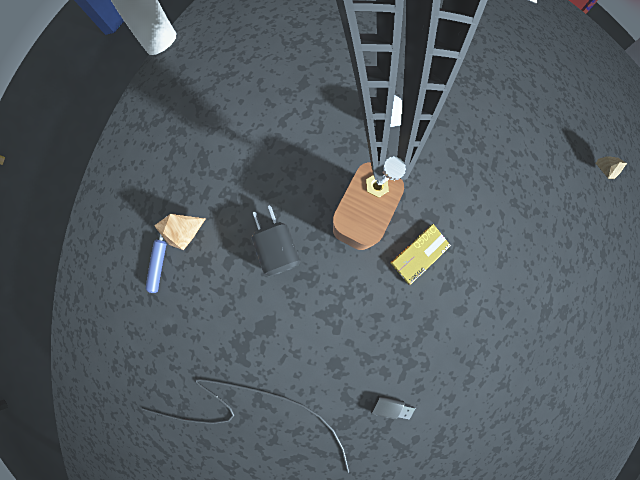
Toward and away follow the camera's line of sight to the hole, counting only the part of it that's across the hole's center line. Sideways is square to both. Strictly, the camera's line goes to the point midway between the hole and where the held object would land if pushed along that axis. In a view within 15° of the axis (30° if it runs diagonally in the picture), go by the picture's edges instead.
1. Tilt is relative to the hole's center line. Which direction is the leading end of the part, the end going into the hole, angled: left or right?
left
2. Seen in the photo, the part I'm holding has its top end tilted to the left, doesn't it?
No
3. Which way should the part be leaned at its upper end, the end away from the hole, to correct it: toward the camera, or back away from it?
Back away from it
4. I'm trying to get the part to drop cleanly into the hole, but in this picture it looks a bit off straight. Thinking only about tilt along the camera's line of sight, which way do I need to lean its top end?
Away from the camera
